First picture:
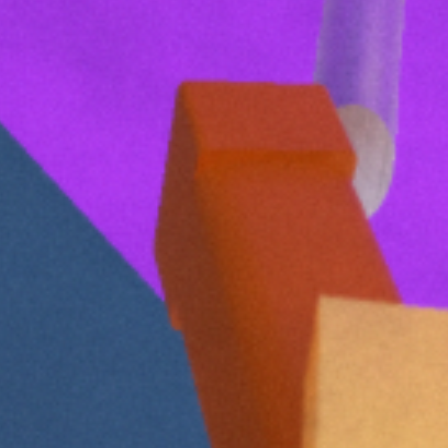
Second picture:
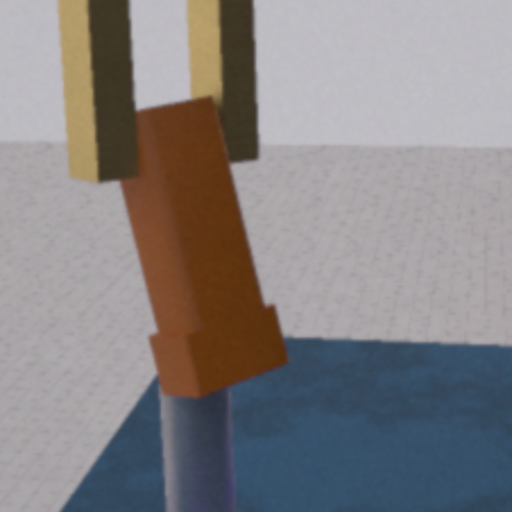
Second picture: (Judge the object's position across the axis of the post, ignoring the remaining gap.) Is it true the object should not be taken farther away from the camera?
No

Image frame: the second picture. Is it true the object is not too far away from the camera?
Yes

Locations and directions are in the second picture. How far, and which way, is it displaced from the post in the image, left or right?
7.2 mm right

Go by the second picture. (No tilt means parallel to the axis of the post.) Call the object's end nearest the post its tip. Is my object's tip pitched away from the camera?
No.

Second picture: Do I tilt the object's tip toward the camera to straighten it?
No.

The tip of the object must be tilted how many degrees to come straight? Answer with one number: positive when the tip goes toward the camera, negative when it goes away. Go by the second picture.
-13°

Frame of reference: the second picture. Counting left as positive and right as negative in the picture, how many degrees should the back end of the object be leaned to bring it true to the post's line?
-11°

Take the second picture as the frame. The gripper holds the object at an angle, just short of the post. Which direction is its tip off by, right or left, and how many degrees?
Right, 11 degrees

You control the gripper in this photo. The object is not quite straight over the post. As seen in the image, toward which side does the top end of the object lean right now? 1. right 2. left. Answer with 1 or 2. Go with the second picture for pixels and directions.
2
